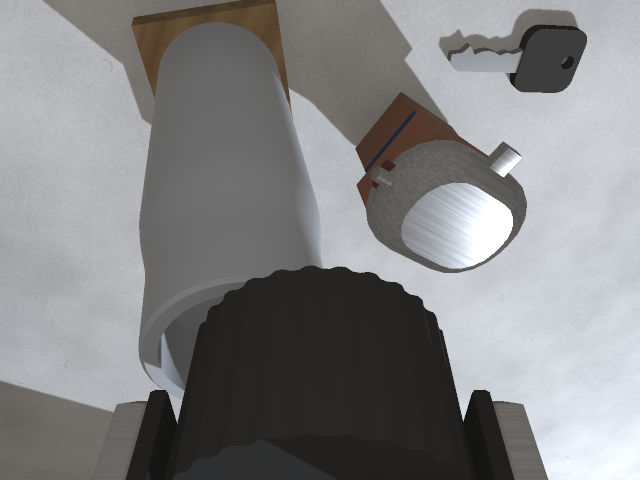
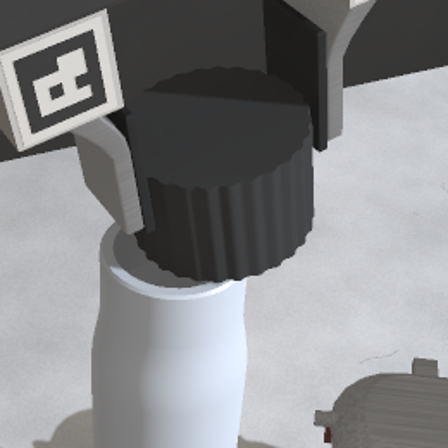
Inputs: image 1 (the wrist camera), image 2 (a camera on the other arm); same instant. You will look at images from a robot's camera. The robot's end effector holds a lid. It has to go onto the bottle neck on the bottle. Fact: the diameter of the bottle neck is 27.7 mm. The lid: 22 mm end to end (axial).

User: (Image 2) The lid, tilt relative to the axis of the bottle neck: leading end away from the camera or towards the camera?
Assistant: Away
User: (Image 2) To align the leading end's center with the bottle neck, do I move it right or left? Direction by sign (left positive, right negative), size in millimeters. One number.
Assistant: 9
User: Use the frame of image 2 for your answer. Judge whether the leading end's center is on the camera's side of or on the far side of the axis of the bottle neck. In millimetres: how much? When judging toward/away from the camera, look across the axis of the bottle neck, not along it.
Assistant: Far side, 6 mm
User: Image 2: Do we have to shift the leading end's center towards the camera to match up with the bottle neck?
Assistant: Yes
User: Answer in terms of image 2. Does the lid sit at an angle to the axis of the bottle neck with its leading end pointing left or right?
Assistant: Right
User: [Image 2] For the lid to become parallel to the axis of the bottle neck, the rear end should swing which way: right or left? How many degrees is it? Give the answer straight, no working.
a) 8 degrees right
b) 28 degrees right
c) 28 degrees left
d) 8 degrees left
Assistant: a
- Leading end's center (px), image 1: (320, 356)
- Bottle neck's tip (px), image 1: (242, 351)
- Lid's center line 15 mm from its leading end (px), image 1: (320, 460)
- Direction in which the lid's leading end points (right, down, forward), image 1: [0.00, -0.64, 0.77]
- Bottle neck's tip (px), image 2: (174, 247)
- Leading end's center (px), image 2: (223, 217)
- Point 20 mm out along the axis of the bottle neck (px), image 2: (179, 156)
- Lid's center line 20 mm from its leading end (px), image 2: (213, 131)
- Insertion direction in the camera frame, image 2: [-0.04, 0.73, 0.68]
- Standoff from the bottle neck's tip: 3 mm
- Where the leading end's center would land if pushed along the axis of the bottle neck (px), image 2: (221, 230)
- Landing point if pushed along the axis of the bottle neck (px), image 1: (316, 339)
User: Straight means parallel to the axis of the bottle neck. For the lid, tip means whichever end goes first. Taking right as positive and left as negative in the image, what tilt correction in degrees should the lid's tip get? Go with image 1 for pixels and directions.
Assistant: -10°
